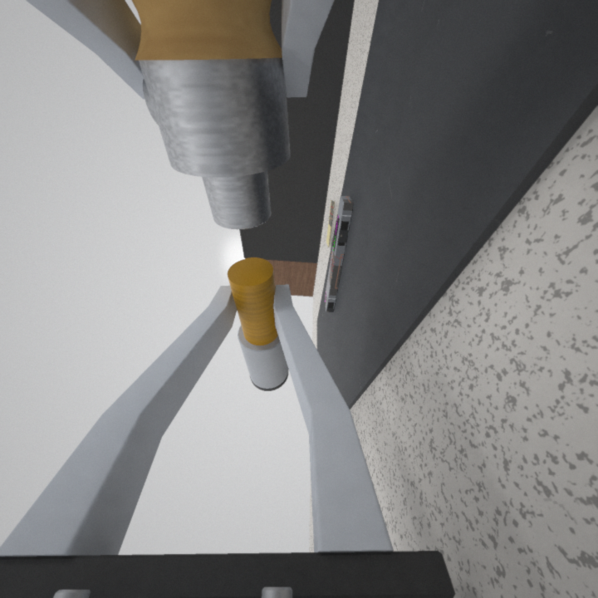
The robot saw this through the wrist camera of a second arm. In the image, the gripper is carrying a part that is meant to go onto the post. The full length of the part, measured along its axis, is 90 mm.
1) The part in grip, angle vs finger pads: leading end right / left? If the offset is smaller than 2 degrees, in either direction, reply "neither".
neither
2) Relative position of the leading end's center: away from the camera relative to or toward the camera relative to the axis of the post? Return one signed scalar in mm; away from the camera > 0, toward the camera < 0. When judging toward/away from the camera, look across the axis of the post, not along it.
15.6
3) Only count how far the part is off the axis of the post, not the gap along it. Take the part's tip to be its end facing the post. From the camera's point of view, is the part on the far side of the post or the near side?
The far side
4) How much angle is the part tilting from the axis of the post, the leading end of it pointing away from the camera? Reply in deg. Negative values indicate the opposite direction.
0
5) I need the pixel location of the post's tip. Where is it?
(250, 270)
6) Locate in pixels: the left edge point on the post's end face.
(227, 274)
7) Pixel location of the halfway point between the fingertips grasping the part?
(223, 75)
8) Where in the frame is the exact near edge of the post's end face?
(253, 285)
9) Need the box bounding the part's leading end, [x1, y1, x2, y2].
[213, 203, 271, 229]
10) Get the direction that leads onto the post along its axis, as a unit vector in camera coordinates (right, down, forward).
[0.01, 0.69, 0.72]
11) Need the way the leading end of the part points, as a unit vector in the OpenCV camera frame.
[0.01, 0.68, 0.73]
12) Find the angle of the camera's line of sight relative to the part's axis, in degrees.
65 degrees
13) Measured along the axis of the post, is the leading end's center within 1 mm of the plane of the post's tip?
no
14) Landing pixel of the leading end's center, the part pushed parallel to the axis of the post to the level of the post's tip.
(249, 252)
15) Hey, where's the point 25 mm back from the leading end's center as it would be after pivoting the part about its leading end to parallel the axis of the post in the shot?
(231, 150)
